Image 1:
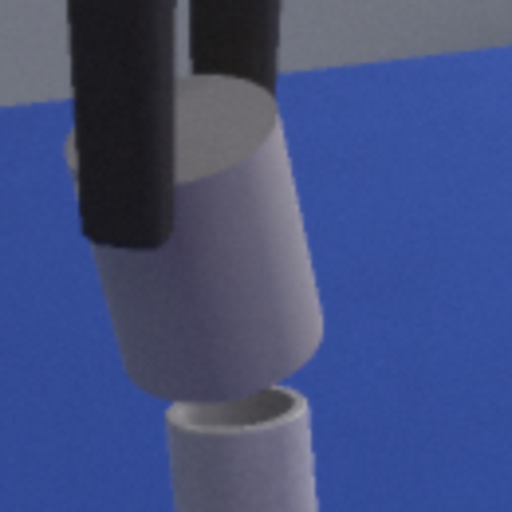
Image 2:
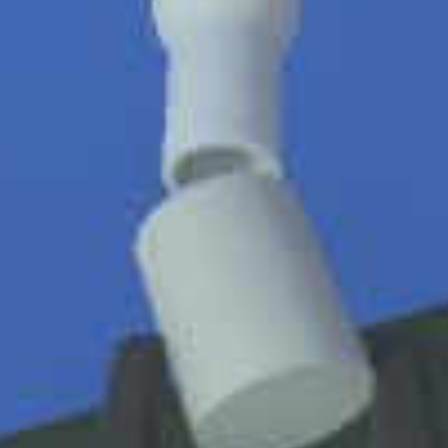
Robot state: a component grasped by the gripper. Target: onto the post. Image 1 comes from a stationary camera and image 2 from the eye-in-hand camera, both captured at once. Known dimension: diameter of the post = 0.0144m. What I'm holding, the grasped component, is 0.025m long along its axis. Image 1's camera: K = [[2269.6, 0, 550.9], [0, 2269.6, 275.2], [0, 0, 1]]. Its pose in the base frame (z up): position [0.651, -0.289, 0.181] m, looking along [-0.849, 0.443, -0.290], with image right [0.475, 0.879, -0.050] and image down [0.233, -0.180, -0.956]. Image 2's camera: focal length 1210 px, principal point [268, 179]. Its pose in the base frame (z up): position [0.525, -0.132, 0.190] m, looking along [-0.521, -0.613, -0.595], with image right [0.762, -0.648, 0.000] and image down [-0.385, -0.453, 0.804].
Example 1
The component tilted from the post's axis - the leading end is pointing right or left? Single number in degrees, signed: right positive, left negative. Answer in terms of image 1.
7

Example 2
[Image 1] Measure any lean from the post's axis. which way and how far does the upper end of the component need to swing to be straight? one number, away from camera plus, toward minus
+17°

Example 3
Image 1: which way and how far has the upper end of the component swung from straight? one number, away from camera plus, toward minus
-17°

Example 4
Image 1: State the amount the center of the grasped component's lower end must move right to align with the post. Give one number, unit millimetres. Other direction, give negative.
0.6
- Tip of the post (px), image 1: [236, 407]
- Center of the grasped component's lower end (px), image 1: [224, 343]
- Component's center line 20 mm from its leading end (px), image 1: [183, 175]
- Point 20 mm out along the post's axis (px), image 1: [218, 217]
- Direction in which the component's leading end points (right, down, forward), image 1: [0.11, 0.82, 0.57]
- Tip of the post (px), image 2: [222, 176]
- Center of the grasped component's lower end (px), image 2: [218, 226]
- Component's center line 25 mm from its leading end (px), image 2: [286, 411]
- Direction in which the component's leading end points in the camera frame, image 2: [-0.31, -0.77, 0.56]
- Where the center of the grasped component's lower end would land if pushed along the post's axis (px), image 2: [219, 180]
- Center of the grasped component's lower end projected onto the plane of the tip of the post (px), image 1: [230, 405]

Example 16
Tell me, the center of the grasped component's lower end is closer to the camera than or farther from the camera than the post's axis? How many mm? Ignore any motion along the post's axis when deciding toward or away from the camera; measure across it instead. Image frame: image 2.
Farther, 0.8 mm
